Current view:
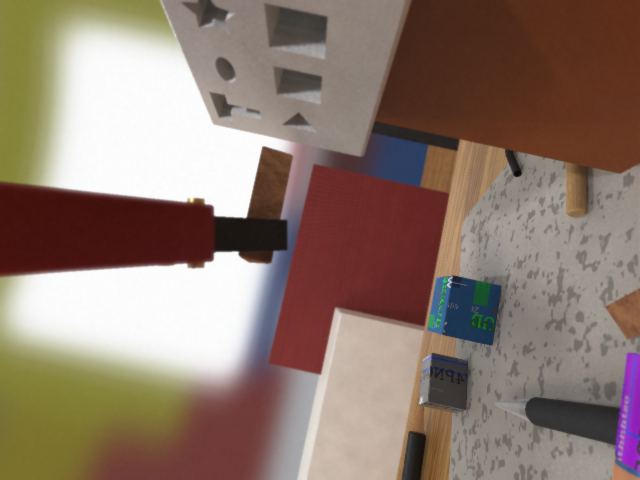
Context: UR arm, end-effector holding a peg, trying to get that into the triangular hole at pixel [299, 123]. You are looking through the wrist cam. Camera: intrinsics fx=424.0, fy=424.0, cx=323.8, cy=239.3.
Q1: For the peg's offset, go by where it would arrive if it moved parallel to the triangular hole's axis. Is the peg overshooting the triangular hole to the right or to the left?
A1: left
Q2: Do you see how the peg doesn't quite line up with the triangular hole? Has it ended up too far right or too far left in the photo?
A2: It's ended up too far left.
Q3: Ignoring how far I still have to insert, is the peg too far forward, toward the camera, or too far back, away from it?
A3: It's too far back.
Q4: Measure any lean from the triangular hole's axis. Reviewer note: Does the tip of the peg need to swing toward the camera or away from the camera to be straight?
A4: The tip needs to swing 2° away from the camera.
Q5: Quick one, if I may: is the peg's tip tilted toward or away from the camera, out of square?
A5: Toward
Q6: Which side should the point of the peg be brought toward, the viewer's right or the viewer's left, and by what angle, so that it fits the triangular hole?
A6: The viewer's right, 3°
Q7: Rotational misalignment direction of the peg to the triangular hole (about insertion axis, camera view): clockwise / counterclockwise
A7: counterclockwise
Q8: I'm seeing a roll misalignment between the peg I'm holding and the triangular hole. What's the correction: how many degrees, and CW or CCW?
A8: 40° CW
